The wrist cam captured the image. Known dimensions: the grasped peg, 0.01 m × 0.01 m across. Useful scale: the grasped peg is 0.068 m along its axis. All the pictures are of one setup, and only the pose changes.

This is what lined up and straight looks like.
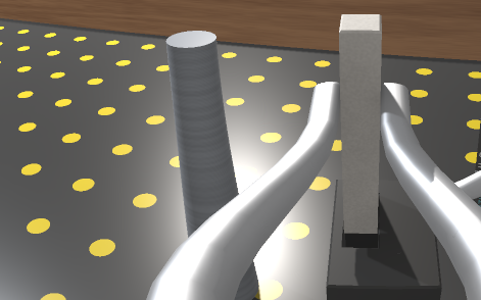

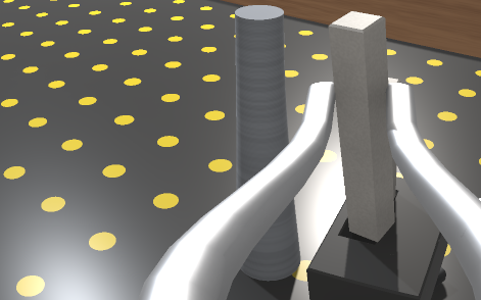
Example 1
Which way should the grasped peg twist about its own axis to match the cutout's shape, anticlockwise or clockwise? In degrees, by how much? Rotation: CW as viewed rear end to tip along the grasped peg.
anticlockwise, 13°
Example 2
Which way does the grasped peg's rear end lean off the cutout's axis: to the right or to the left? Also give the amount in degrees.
left, 4°
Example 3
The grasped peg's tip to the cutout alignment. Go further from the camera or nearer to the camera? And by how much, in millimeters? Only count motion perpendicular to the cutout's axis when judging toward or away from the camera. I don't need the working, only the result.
further, 0.9 mm

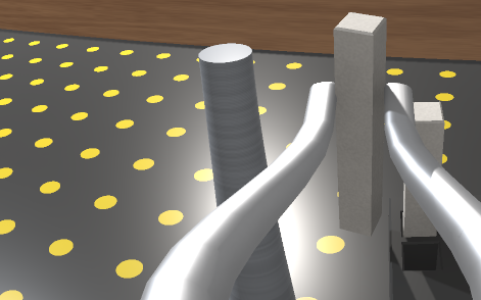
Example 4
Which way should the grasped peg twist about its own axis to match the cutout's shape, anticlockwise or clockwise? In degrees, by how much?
anticlockwise, 19°
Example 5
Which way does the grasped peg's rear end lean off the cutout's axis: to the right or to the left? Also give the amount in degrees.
right, 2°
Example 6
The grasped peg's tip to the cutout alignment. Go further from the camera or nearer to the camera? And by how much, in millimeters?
nearer, 10.2 mm

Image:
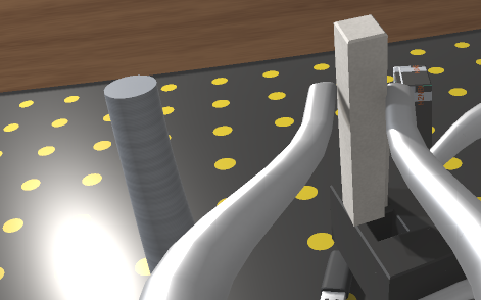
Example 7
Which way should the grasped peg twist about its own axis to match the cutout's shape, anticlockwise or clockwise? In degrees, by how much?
anticlockwise, 4°
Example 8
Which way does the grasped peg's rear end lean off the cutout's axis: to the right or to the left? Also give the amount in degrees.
left, 1°
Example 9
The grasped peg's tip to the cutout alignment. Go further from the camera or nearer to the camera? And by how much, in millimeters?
further, 5.4 mm

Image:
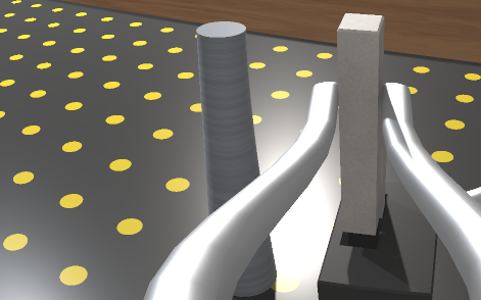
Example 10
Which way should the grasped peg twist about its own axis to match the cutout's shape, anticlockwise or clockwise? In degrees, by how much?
0°
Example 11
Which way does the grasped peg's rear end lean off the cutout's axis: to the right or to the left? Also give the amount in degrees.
0°
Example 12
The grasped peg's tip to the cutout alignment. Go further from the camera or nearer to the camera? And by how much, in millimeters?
nearer, 0.2 mm

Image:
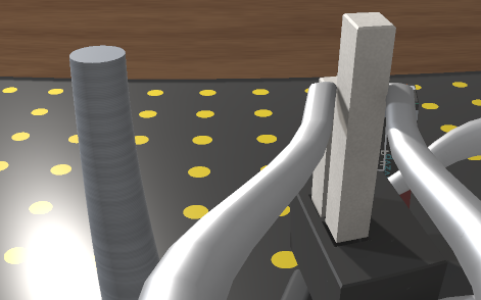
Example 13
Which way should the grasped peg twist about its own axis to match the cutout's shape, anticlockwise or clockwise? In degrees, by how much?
0°
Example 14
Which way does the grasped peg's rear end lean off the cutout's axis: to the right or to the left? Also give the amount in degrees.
0°
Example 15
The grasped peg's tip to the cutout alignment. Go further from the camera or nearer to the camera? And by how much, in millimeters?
nearer, 0.1 mm

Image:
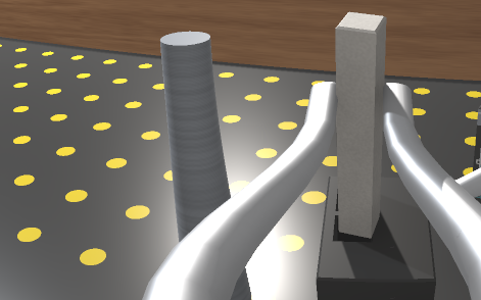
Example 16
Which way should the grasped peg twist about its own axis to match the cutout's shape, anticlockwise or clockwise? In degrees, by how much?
anticlockwise, 14°
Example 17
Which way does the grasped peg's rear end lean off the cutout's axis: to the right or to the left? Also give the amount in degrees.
0°
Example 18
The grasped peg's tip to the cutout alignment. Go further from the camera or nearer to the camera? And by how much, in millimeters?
nearer, 1.0 mm

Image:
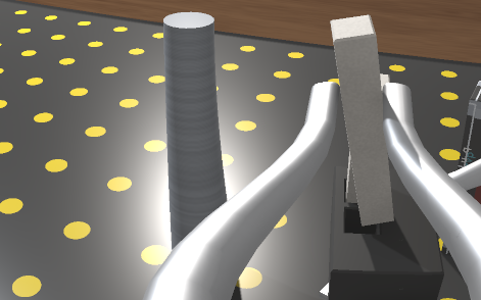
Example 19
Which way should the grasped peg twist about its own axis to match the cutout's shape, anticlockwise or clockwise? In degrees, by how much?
clockwise, 6°
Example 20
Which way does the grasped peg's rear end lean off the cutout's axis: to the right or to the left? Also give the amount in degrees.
left, 10°
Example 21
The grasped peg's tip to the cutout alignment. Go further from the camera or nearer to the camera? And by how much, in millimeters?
nearer, 0.9 mm
